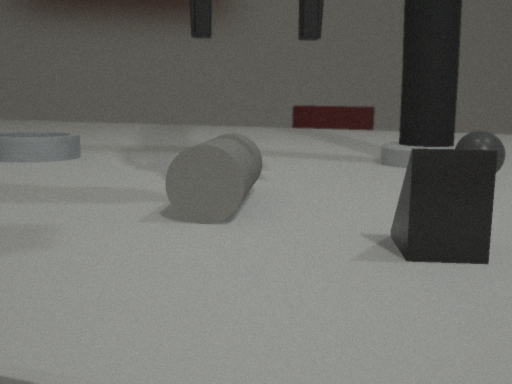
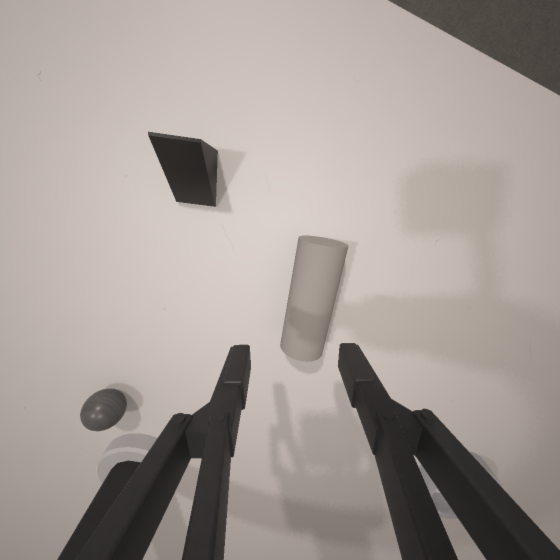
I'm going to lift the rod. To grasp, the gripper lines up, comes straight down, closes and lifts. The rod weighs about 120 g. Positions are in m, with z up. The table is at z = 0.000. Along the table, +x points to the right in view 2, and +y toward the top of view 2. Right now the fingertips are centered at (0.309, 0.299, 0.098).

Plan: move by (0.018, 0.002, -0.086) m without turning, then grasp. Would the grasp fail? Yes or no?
No
